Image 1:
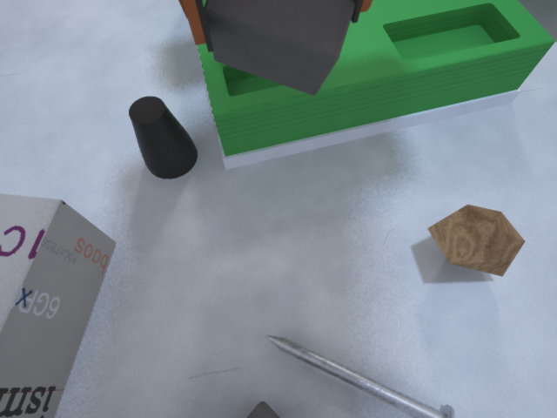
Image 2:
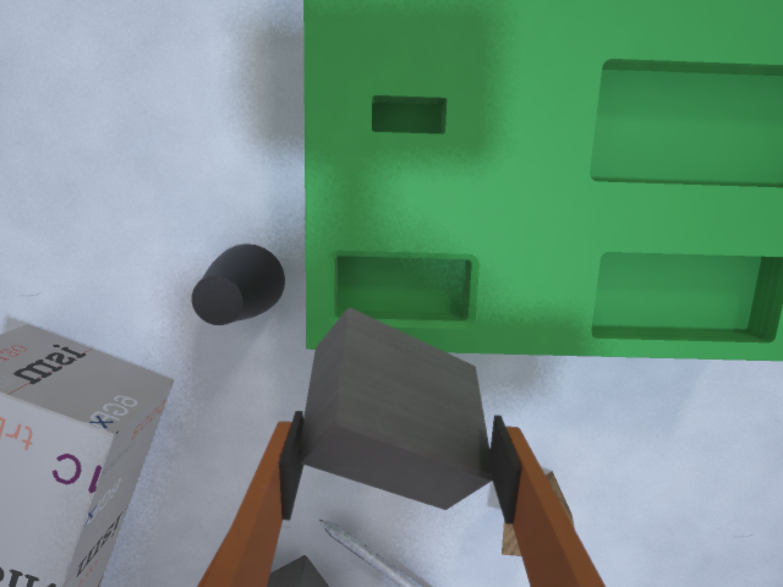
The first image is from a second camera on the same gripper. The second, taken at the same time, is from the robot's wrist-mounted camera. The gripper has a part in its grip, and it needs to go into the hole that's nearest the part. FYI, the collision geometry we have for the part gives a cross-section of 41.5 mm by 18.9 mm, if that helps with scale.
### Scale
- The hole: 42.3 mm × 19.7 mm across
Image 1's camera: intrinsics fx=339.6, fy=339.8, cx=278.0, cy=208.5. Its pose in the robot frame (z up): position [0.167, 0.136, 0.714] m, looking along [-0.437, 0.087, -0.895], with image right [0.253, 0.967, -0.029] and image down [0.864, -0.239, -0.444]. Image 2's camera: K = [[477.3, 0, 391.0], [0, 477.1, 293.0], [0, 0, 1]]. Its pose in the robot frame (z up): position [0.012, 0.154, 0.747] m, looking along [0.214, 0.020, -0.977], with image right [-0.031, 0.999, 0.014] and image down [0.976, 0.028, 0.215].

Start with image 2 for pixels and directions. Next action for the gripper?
Swing the part's tail end 28° toward the top of the picture, pivoting on its leading end. Twist it 31° anticlockwise, as seen from its tail end. Shift the part 2 mm to the right and 15 mm toward the top of the picture. Then guide it straight in.

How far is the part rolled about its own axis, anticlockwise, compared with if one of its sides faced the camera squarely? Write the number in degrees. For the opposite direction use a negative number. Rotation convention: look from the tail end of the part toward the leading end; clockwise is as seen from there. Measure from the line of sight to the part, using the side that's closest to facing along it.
-34

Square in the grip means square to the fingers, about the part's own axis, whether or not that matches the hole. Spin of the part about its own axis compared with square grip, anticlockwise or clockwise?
clockwise
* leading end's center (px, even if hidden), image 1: (272, 56)
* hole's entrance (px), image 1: (269, 68)
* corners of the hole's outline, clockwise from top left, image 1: (220, 63), (307, 45), (320, 73), (228, 93)
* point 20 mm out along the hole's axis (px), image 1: (267, 28)
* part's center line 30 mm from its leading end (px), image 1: (279, 13)
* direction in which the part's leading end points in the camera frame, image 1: [-0.09, -0.02, 1.00]
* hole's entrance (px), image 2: (402, 290)
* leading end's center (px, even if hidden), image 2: (397, 356)
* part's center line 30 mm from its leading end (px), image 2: (397, 454)
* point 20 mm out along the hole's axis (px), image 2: (405, 306)
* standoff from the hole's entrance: 18 mm
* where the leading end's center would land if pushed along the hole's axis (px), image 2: (395, 336)
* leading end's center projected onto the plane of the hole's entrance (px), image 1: (274, 92)

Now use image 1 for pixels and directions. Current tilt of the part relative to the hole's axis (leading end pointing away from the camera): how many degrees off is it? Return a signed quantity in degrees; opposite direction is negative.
28

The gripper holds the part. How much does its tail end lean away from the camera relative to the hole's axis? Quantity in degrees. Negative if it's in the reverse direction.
-28
